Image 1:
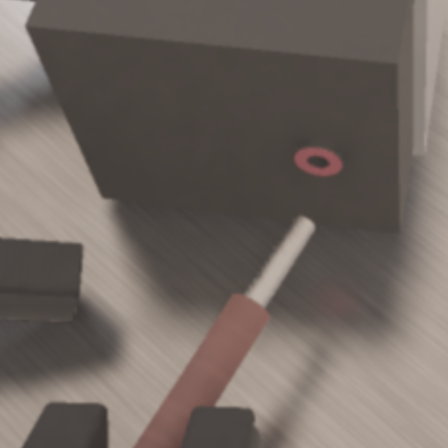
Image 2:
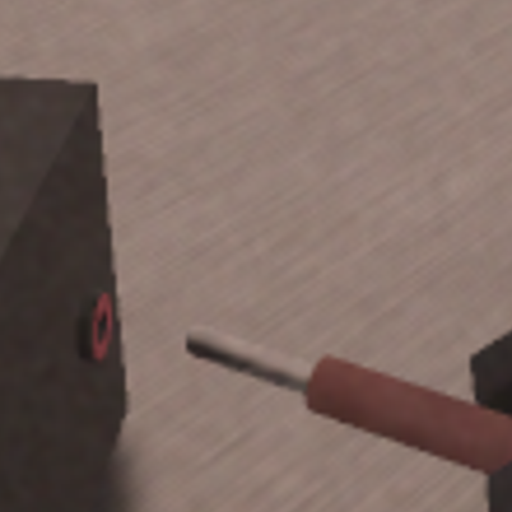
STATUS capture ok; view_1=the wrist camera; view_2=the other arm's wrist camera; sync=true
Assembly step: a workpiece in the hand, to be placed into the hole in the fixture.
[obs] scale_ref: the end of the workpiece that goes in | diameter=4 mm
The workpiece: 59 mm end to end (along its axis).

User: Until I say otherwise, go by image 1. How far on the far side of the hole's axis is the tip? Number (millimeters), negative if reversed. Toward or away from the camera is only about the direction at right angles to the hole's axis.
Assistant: 0.6
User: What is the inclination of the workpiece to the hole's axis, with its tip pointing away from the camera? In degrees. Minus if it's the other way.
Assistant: -4.3
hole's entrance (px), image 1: (318, 161)
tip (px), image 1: (306, 220)
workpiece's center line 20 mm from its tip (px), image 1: (244, 317)
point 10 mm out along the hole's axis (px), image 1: (307, 210)
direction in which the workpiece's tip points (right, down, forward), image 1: [0.47, -0.73, 0.50]
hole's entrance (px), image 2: (101, 326)
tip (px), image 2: (191, 338)
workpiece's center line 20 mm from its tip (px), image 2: (333, 388)
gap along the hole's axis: 11.6 mm
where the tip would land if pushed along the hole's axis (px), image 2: (102, 330)
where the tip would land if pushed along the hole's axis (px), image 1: (318, 163)
